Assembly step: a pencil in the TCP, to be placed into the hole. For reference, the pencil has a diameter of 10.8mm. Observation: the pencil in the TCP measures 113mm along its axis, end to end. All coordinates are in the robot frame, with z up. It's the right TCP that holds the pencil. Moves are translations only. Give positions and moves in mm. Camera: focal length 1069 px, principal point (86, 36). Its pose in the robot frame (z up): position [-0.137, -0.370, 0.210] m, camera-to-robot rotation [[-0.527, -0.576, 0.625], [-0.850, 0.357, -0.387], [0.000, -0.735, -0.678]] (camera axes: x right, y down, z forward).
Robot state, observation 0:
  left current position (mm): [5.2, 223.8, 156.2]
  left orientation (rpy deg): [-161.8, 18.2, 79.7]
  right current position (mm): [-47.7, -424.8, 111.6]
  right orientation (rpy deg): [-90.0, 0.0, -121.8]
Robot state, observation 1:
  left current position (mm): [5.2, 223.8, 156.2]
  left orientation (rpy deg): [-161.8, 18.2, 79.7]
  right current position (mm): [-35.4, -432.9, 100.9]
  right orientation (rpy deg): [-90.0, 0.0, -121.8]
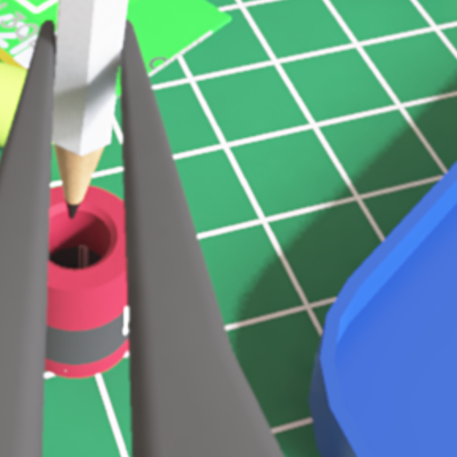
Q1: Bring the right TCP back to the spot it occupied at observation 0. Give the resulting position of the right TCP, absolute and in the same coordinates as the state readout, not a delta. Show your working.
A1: Now at [-35.4, -432.9, 100.9]
Move by [-12.3, 8.1, 10.7]
x: -35.4 - 12.3 = -47.7
y: -432.9 + 8.1 = -424.8
z: 100.9 + 10.7 = 111.6
=> [-47.7, -424.8, 111.6]

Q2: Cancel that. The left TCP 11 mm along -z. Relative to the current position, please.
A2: [0.0, 0.0, -11.0]

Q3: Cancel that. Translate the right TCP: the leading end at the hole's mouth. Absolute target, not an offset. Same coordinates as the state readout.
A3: [-35.1, -433.7, 94.6]
